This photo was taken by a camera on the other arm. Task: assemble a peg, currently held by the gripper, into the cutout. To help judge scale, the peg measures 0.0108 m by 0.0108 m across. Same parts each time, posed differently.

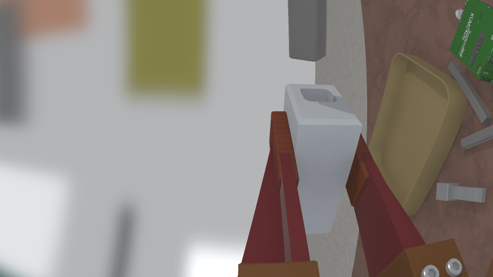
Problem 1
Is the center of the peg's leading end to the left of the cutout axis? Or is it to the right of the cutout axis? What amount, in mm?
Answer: left, 5.3 mm
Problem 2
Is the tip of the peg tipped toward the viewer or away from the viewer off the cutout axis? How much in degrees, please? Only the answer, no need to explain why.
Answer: toward, 1 deg

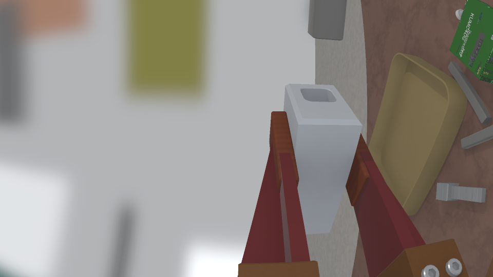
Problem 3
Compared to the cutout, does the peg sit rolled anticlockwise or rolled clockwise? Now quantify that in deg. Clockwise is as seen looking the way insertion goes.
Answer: 0 deg
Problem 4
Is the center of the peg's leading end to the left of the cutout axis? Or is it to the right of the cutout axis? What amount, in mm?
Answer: 0.0 mm
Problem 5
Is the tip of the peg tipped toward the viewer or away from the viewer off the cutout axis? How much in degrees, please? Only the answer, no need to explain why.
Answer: 0 deg

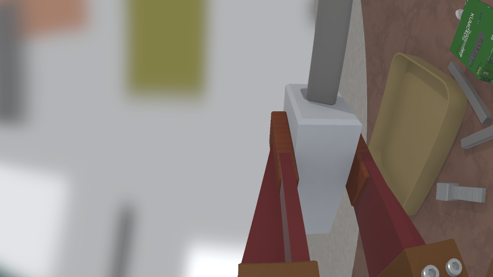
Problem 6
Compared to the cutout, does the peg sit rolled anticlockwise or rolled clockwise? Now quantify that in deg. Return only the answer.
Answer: clockwise, 19 deg
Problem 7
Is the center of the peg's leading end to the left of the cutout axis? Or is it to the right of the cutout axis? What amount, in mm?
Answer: right, 1.3 mm
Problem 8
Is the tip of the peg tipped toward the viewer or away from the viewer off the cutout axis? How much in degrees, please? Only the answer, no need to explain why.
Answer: toward, 1 deg

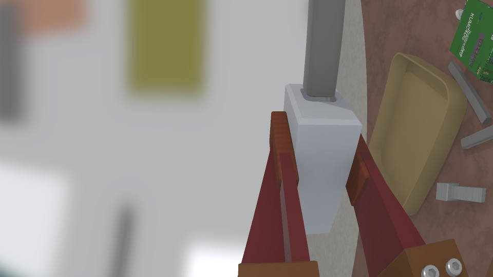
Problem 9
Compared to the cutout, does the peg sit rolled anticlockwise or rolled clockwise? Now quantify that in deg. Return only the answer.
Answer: 0 deg
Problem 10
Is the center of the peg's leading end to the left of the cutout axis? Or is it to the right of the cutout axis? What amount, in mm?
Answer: left, 0.1 mm

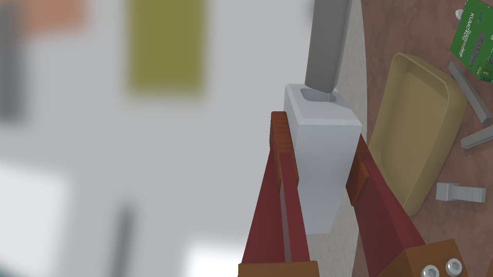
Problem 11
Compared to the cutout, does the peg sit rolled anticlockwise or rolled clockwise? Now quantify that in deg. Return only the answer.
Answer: clockwise, 32 deg
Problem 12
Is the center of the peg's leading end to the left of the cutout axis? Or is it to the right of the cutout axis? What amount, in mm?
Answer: right, 0.6 mm
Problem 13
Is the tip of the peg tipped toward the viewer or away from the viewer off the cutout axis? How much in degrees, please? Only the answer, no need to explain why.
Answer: away, 7 deg

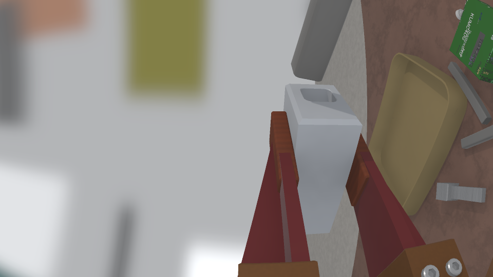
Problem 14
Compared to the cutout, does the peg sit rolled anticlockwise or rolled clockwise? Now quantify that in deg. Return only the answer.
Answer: anticlockwise, 1 deg
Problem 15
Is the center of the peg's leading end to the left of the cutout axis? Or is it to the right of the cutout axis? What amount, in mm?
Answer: left, 5.5 mm
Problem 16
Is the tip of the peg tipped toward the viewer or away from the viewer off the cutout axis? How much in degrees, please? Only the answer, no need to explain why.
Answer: away, 9 deg

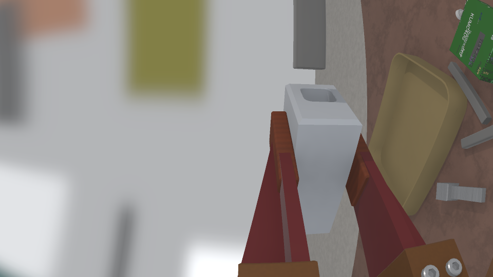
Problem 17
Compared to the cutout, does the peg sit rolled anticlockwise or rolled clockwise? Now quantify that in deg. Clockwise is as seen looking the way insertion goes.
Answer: 0 deg
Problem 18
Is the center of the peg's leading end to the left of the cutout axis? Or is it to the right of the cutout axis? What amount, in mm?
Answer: left, 4.6 mm
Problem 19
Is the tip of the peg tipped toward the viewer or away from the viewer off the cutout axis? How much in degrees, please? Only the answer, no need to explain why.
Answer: toward, 20 deg

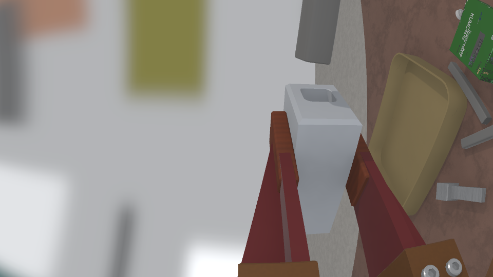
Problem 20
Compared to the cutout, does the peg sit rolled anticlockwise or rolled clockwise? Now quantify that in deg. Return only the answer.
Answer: anticlockwise, 15 deg
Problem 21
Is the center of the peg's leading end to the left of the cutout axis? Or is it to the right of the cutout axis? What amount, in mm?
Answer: left, 3.7 mm
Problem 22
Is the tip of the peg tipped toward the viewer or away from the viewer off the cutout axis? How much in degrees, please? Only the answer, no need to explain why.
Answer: toward, 10 deg
